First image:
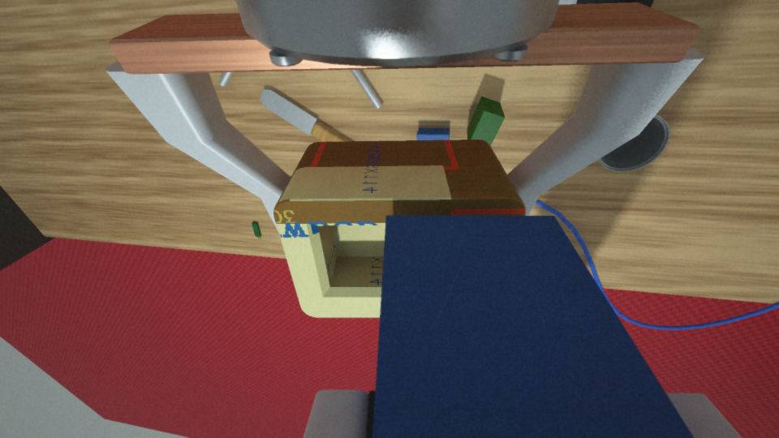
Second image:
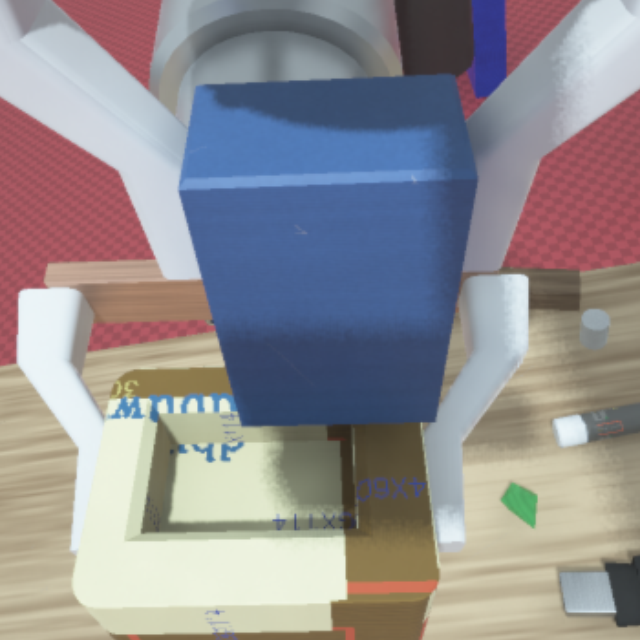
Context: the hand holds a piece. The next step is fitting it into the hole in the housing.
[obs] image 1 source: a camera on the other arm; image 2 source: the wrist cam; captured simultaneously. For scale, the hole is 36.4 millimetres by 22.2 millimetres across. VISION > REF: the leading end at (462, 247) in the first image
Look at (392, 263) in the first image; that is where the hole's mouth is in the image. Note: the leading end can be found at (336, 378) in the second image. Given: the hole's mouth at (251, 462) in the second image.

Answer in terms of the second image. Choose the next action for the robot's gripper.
Shift the piece 17 mm left and 10 mm closer to the camera. Then slide it straight in.
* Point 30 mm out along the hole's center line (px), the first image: (391, 380)
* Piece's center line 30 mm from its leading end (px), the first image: (495, 391)
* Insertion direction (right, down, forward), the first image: [0.02, -0.59, 0.80]
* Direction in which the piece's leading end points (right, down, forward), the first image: [0.03, -0.61, 0.79]
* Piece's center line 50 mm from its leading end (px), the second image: (327, 175)
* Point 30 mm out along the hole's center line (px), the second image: (230, 369)
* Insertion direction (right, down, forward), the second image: [0.04, 0.68, 0.73]
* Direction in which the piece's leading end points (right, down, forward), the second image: [0.05, 0.66, 0.75]
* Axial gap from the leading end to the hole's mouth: 7 mm
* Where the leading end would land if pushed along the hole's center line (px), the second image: (337, 399)
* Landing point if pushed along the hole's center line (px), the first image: (457, 226)
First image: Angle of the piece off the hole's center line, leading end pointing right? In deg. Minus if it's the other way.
+1
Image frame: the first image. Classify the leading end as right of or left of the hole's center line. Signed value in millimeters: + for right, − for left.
+17
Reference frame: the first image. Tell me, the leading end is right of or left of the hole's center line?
Right
